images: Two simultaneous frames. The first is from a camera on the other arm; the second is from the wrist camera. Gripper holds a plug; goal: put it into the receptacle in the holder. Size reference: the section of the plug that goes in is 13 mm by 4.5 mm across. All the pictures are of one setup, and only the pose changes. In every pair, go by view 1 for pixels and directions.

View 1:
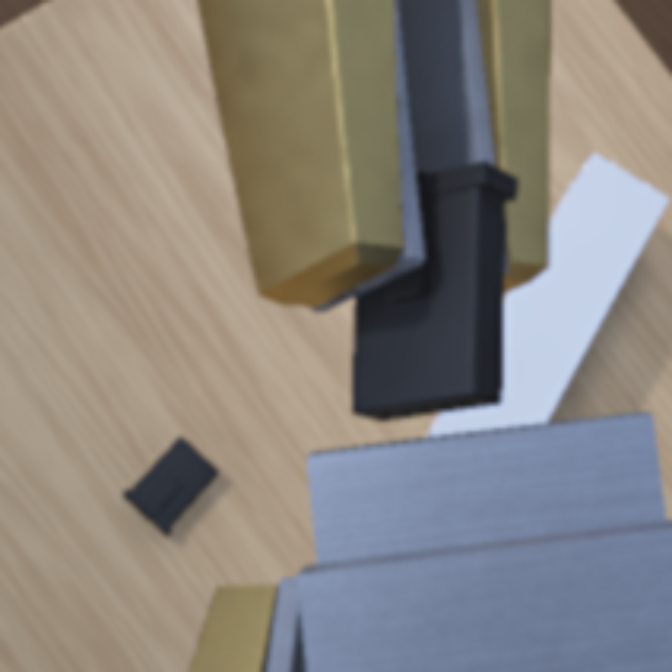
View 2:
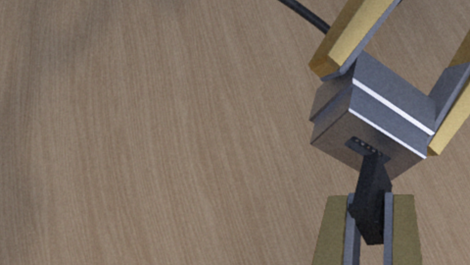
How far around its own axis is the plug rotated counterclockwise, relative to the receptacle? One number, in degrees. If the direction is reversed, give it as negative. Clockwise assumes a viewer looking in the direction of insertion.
-33
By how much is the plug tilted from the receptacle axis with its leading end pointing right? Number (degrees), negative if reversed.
-6
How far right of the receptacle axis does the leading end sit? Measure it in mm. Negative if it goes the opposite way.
-4.4
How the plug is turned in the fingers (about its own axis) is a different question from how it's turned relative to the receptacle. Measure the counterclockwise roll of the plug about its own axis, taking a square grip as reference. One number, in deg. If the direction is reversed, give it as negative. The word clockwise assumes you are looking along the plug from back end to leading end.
14
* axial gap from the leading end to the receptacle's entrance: 4.3 mm

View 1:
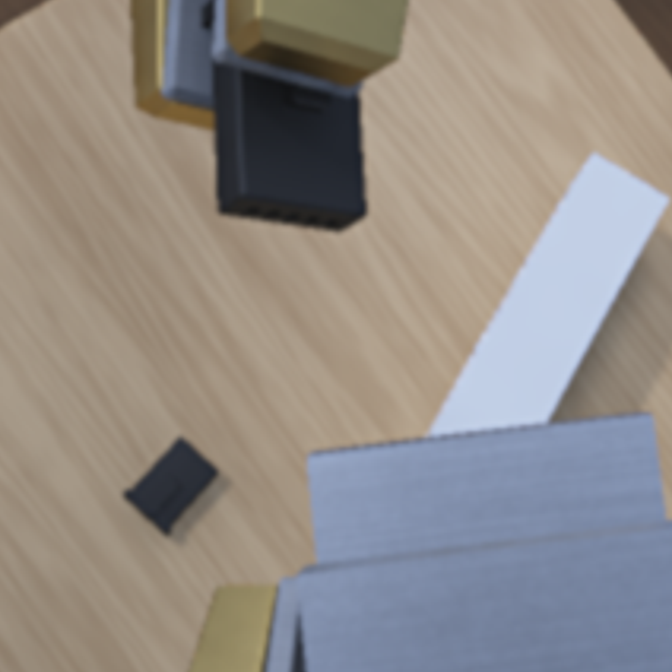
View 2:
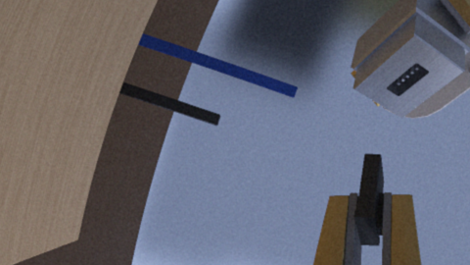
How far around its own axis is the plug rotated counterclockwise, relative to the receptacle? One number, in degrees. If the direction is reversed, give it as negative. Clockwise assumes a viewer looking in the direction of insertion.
41
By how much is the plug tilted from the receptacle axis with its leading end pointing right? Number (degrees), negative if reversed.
0
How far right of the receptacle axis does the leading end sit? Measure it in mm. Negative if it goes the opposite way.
-14.2
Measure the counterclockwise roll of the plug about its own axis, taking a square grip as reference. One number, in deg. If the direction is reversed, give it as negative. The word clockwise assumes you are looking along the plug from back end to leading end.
0
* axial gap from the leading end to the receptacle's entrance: 22.1 mm
